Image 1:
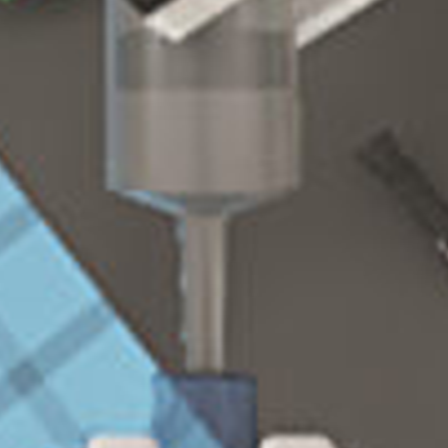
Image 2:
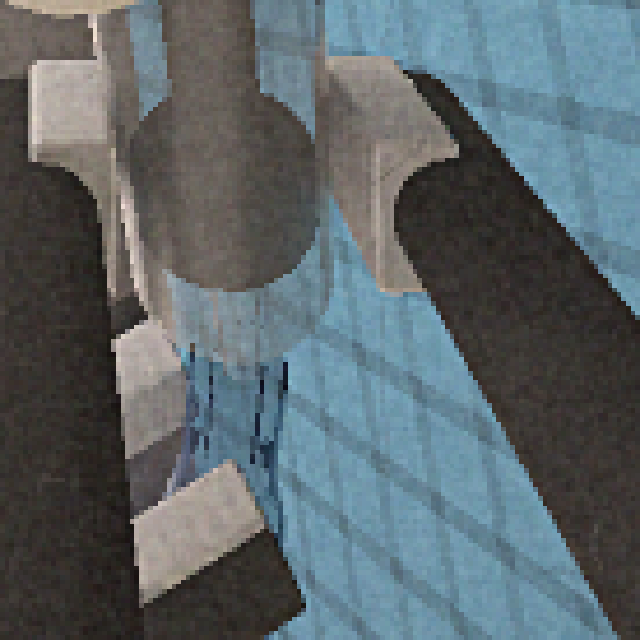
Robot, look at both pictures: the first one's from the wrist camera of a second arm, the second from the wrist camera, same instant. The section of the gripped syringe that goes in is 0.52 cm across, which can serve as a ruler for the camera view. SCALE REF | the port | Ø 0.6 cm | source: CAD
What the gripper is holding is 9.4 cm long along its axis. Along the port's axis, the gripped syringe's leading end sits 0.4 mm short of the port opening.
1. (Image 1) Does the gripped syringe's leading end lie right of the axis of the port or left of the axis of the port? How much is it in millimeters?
0 mm
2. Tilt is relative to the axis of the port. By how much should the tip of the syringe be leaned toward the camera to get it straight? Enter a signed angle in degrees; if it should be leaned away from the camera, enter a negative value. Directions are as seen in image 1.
7°
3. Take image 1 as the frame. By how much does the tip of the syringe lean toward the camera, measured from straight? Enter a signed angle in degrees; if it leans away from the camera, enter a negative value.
-7°
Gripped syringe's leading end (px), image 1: (205, 370)
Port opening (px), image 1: (203, 374)
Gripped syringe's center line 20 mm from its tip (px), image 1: (202, 182)
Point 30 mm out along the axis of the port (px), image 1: (196, 96)
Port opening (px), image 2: (238, 365)
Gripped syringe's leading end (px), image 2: (241, 363)
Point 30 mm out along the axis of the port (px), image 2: (255, 188)
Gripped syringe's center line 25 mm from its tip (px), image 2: (228, 231)
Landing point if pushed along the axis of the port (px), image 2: (241, 366)
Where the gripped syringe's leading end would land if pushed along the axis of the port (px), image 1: (205, 374)
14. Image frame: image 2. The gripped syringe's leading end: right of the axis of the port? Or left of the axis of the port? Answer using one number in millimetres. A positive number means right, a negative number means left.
0
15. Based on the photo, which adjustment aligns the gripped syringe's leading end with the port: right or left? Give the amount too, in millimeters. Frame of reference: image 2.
0 mm
